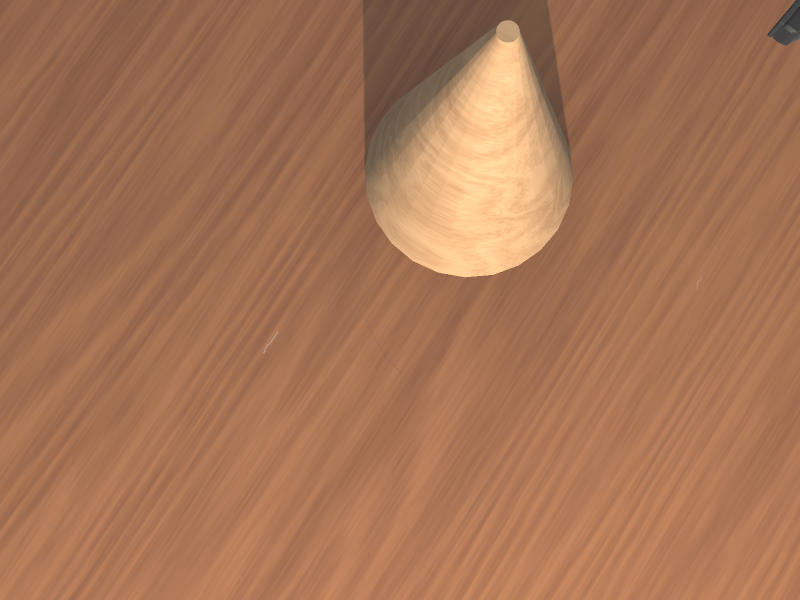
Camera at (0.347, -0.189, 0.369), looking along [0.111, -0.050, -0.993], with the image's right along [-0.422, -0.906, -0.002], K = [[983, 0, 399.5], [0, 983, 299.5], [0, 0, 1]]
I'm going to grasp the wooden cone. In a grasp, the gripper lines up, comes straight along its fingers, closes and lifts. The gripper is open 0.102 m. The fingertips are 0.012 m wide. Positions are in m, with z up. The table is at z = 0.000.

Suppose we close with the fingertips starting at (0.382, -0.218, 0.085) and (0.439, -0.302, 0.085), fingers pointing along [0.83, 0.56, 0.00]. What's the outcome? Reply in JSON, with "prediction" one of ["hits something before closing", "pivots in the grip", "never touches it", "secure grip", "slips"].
{"prediction": "slips"}
